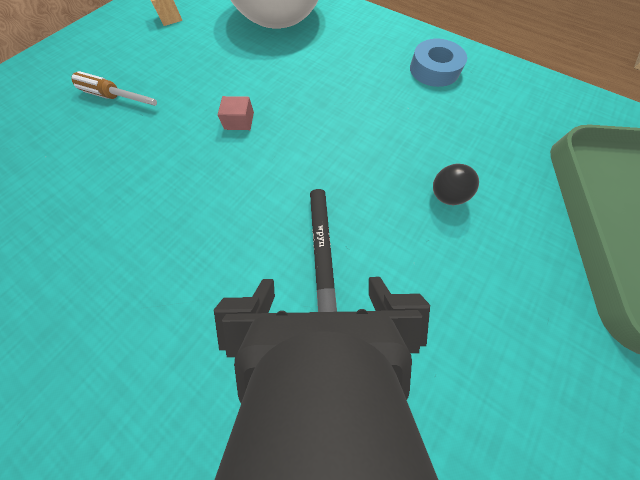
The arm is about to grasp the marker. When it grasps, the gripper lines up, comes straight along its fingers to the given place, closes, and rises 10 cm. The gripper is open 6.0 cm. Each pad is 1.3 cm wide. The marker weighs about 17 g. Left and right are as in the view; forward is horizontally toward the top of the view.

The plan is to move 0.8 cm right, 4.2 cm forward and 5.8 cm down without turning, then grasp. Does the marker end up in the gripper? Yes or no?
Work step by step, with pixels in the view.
Open fingertips: (297, 253) and (362, 252)
Their height above the table: 0.9 cm
Way in: clear.
The fingers overlap it by 1.3 cm from their tips.
Width at the pads: 1.6 cm
Once gripped, the pads press on it about 5° from head-on.
Weight: about 17 g
Center of mass: (323, 258)
The pads can hold that.
Answer: Yes
